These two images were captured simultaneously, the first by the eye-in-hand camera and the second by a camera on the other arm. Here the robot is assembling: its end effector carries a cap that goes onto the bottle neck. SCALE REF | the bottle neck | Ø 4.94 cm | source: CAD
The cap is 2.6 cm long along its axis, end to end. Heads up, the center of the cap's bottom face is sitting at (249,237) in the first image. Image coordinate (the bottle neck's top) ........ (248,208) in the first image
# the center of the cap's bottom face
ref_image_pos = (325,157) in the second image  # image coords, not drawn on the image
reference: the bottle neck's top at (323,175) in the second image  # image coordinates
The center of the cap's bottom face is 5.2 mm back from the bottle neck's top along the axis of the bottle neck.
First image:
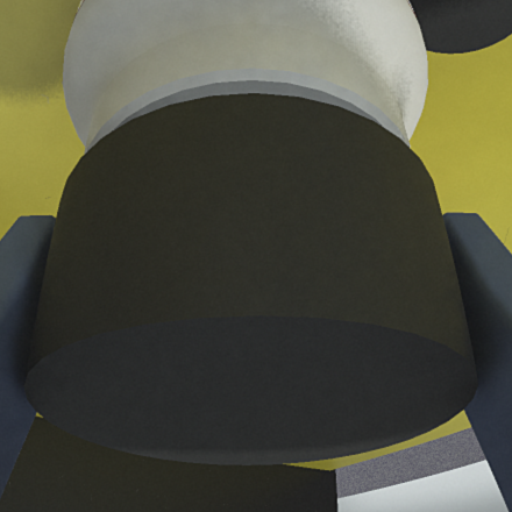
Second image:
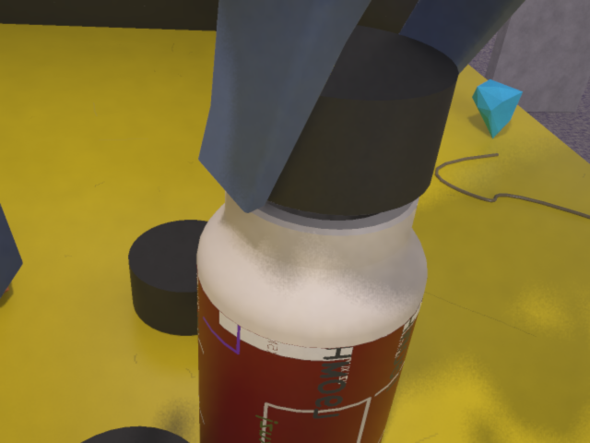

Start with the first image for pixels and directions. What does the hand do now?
It's lined up and straight, so push it straight on.
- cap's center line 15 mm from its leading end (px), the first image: (250,335)
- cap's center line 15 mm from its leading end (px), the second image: (333,100)
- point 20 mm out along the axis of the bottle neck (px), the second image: (332,101)
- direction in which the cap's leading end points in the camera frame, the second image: [-0.09, 0.82, 0.56]
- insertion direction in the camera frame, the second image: [-0.09, 0.82, 0.57]
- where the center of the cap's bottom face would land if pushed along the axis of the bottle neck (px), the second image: (323,175)
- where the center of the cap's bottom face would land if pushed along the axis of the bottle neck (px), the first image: (248,208)
